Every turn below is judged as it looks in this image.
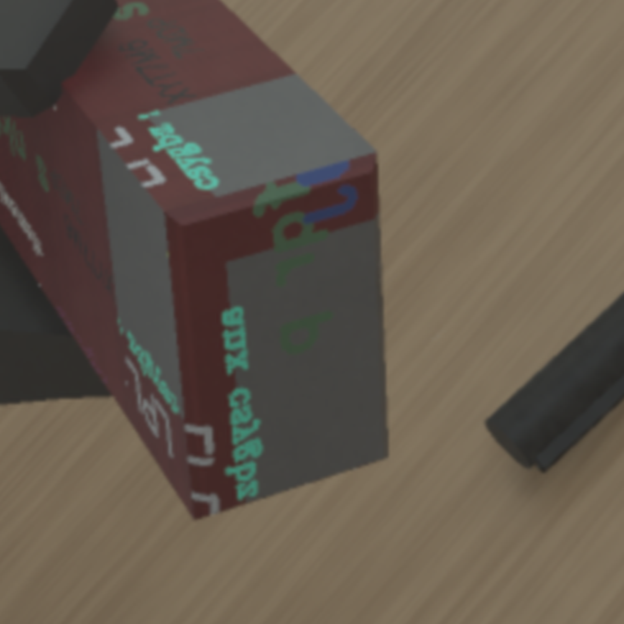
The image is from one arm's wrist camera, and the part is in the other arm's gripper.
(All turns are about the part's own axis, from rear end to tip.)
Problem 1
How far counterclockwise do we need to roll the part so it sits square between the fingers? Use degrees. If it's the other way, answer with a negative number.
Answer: 27

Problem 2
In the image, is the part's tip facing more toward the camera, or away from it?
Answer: Toward
